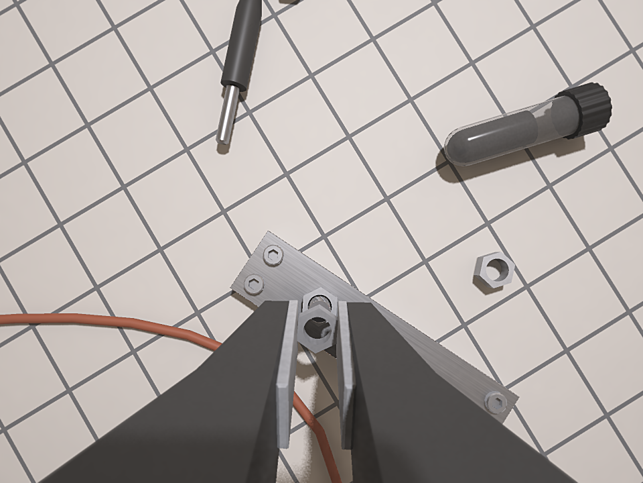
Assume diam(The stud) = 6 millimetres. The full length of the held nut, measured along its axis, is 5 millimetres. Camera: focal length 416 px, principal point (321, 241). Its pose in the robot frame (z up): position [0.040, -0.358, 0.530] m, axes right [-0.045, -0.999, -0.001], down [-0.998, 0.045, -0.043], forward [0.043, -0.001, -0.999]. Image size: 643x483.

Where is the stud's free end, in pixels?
(319, 311)
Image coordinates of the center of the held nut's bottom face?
(317, 325)
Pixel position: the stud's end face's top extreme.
(319, 300)
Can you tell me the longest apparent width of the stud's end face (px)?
23
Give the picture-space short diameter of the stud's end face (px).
22
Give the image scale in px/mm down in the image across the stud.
3.9
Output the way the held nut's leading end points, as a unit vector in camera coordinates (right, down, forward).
[0.00, -0.05, 1.00]
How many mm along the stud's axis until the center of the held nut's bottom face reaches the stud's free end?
Hard to tell when looking along the axis: about 0 to 2 mm. A side view would help.
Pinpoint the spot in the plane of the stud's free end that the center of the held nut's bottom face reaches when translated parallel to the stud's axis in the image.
(317, 325)
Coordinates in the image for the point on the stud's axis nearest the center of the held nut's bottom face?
(319, 312)
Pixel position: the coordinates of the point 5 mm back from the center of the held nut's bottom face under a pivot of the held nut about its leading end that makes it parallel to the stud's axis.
(317, 328)
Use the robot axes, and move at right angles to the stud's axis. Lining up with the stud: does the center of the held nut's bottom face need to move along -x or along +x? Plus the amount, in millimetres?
3.4 mm +x
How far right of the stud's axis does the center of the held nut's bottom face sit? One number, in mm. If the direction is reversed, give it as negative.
-0.5
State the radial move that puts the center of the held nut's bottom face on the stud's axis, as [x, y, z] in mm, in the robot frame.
[3.4, -0.7, 0.0]
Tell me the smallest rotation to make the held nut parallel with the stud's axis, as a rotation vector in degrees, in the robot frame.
[0, 5, 0]
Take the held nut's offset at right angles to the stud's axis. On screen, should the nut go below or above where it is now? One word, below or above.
above
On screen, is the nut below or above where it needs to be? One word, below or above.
below
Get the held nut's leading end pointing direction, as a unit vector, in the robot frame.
[0.09, 0.00, -1.00]
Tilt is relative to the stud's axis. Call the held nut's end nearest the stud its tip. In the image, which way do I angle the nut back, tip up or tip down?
Tip down
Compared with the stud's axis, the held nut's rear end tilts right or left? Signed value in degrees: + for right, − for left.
0
